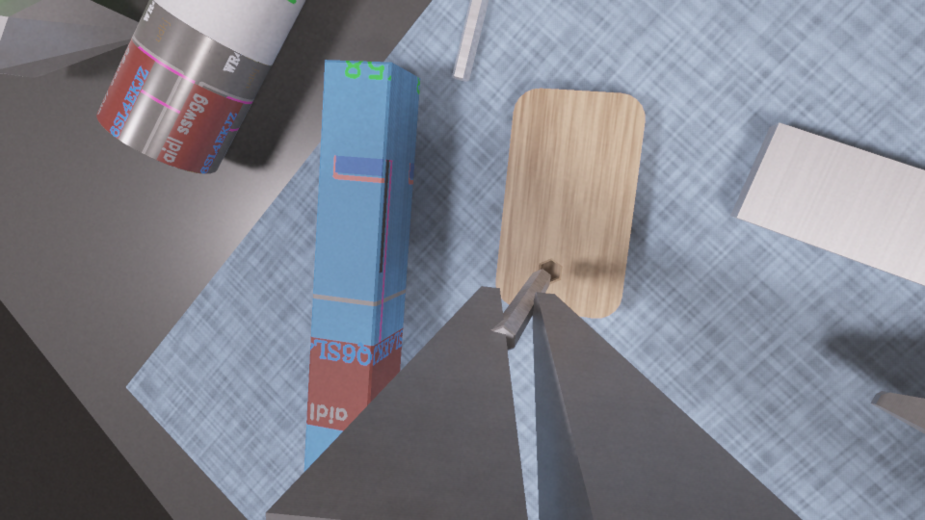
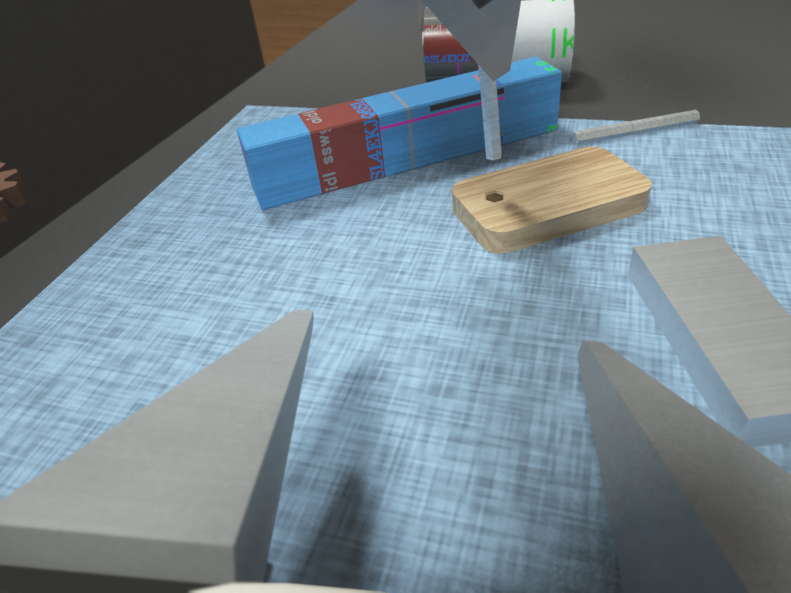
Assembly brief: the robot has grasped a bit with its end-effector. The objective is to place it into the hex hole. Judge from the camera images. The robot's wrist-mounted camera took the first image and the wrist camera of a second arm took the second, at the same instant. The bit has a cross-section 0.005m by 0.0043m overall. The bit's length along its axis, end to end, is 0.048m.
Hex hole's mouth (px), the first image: (550, 271)
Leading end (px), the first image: (541, 278)
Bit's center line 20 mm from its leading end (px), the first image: (528, 299)
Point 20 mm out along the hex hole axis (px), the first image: (540, 282)
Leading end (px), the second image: (494, 156)
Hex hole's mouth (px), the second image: (494, 196)
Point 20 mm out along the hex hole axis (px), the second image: (495, 136)
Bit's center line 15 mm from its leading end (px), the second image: (490, 109)
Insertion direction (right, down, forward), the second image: [0.09, 0.76, 0.64]
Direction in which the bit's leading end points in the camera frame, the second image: [0.17, 0.74, 0.66]
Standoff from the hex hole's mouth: 13 mm
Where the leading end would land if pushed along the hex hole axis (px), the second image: (493, 195)
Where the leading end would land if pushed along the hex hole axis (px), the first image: (547, 272)
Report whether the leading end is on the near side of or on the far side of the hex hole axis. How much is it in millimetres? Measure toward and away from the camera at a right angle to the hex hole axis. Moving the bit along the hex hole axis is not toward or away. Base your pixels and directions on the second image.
0 mm
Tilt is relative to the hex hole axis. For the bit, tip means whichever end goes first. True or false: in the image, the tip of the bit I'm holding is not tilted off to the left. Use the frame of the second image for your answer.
True
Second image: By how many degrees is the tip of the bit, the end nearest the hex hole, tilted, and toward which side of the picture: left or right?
5° to the right
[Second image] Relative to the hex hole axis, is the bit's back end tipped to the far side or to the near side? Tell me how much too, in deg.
2° to the near side
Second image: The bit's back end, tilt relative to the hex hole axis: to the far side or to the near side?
Near side
